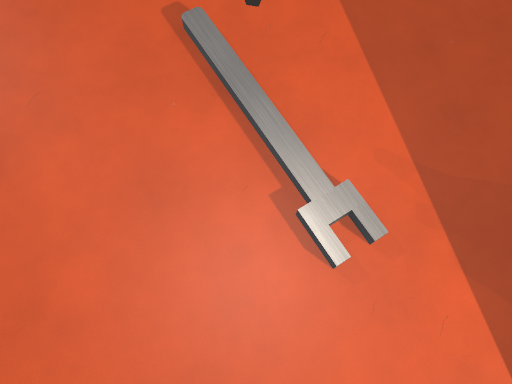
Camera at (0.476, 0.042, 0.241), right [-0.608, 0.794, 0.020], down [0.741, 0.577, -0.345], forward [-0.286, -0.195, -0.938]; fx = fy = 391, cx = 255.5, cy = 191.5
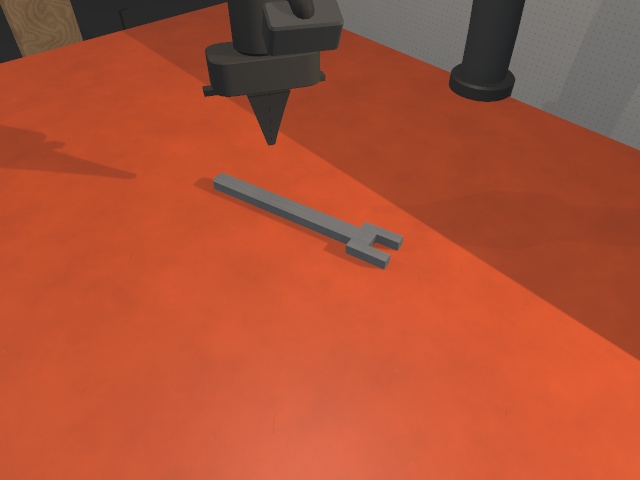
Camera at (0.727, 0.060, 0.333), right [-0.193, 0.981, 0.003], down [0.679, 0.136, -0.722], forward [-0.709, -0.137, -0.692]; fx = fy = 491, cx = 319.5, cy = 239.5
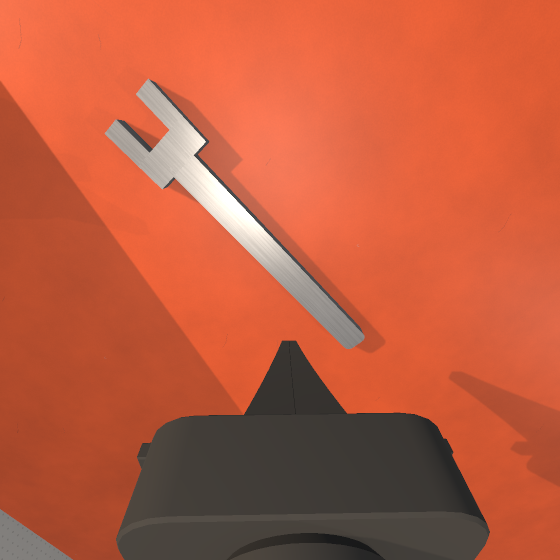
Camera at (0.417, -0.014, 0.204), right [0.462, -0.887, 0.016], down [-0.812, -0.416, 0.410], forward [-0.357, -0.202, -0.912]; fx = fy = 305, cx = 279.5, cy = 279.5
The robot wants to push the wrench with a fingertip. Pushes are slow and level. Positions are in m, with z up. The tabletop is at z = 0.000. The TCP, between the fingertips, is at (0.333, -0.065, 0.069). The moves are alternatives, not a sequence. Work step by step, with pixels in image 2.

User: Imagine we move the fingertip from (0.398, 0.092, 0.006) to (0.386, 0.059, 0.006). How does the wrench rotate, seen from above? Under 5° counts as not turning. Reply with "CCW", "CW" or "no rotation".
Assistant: Center of mass: (306, 216)
Path: (421, 258) to (386, 244)
Looking along the push, its line passes 0.006 m right of the center of mass.
The fingertip meets that side 37° from head-on, so it slides along it, and the force ends up near the center of mass.
Answer: no rotation

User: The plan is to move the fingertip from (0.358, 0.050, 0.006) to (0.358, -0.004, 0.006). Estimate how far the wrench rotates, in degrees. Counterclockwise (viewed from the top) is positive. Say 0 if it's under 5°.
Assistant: Center of mass: (306, 216)
Path: (380, 223) to (327, 217)
Looking along the push, its line passes 0.003 m right of the center of mass.
That leaves almost no lever to turn it.
Answer: 0

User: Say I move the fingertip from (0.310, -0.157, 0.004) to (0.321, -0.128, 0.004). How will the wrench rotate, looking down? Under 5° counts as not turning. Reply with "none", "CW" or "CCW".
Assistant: Center of mass: (306, 216)
Path: (201, 172) to (222, 182)
Looking along the push, its line passes 0.001 m left of the center of mass.
That leaves almost no lever to turn it.
Answer: none

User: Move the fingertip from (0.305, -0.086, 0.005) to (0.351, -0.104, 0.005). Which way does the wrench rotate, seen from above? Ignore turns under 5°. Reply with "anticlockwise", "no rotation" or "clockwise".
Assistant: Center of mass: (306, 216)
Path: (263, 177) to (235, 201)
Looking along the push, its line passes 0.078 m right of the center of mass.
Pushing on the right turns it counterclockwise.
Answer: anticlockwise

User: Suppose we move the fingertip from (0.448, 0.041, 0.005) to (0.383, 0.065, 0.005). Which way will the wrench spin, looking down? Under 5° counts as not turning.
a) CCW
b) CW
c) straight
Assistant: Center of mass: (306, 216)
Path: (359, 291) to (393, 243)
Looking along the push, its line passes 0.092 m right of the center of mass.
Pushing on the right turns it counterclockwise.
Answer: a

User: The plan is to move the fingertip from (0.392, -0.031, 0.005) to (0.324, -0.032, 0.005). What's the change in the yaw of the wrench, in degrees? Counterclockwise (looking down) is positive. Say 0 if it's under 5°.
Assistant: Center of mass: (306, 216)
Path: (293, 236) to (307, 193)
Looking along the push, its line passes 0.007 m left of the center of mass.
Pushing on the left turns it clockwise.
Answer: -17

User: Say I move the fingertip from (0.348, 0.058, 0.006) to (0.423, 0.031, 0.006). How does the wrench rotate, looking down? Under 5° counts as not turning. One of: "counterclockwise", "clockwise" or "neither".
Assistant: Center of mass: (306, 216)
Path: (388, 218) to (352, 268)
Looking along the push, its line passes 0.073 m left of the center of mass.
Pushing on the left turns it clockwise.
Answer: clockwise
